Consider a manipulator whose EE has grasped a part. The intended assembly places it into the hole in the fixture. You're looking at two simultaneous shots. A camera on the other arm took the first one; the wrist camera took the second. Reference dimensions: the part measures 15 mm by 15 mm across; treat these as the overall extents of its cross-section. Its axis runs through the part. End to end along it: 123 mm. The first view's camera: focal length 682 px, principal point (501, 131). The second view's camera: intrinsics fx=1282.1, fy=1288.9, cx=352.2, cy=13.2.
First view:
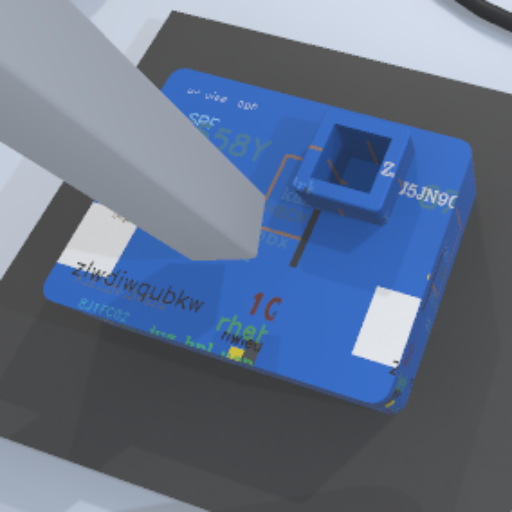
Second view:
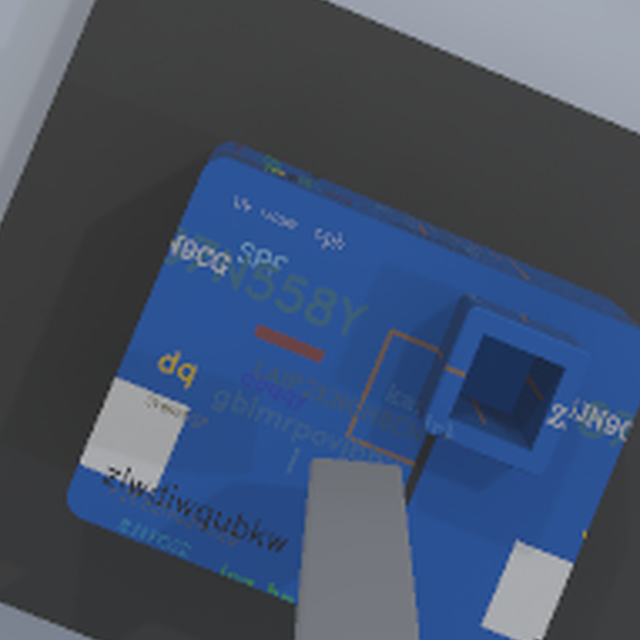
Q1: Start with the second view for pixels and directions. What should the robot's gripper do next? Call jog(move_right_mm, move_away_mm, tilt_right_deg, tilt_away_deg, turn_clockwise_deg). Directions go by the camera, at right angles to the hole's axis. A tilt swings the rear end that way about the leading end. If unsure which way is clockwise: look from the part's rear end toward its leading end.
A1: jog(30.4, -7.7, 3, 1, 17)
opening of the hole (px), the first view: (351, 157)
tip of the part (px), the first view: (228, 227)
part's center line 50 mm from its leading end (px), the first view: (97, 122)
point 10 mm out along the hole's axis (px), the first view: (342, 139)
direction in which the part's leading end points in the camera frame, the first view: [0.06, 0.46, 0.89]
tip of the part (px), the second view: (352, 507)
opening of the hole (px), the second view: (507, 392)
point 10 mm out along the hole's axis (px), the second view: (517, 411)
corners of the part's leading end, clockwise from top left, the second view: (311, 457), (402, 465), (393, 557), (302, 548)
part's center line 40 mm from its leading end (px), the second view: (352, 622)
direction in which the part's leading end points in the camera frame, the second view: [0.00, 0.00, 1.00]
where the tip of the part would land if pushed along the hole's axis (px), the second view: (350, 494)
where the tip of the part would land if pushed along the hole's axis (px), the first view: (237, 235)
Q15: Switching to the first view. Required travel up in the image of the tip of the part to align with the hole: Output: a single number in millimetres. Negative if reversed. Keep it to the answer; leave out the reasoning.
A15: 19.6
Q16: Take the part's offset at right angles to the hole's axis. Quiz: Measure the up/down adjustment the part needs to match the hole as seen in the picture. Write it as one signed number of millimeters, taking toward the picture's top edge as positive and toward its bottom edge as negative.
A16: +19.6 mm
